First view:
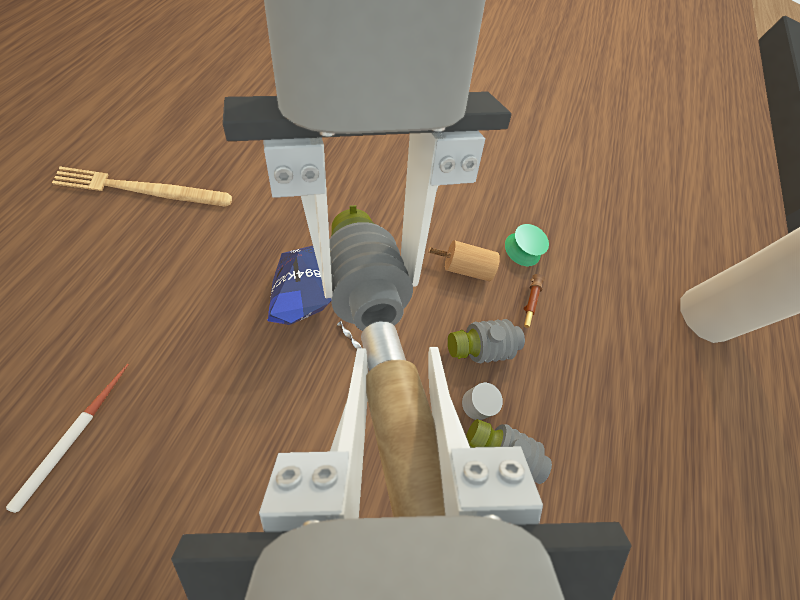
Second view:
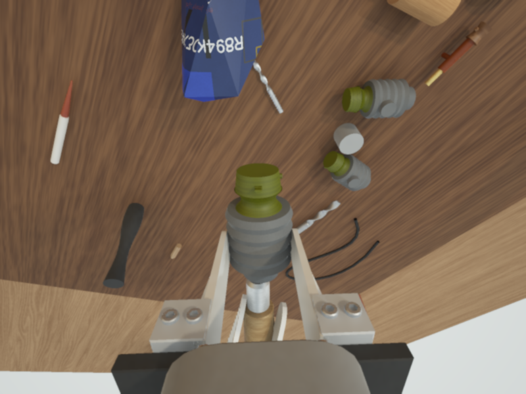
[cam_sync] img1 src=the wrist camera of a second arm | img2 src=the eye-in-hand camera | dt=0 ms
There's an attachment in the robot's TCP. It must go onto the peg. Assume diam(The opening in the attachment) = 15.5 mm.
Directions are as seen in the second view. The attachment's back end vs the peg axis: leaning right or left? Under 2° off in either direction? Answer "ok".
ok
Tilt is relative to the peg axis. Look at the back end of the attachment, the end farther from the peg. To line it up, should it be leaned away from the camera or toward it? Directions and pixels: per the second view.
Away
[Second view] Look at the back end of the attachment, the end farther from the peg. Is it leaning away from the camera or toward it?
Toward it
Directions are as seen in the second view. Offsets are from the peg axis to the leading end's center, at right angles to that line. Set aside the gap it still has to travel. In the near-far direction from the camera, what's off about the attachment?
It's too near the camera.
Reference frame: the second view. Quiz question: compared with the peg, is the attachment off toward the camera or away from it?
Toward it
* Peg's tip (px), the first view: (377,330)
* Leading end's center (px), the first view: (379,316)
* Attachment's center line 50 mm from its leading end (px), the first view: (357,244)
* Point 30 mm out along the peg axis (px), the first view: (364,283)
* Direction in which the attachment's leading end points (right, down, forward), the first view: [0.26, 0.71, -0.66]
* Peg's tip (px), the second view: (257,278)
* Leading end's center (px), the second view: (260,270)
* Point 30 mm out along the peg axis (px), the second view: (257,237)
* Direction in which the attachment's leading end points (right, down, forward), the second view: [0.02, 0.90, 0.43]
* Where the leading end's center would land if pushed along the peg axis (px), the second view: (260,279)
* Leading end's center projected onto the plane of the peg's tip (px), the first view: (382,328)
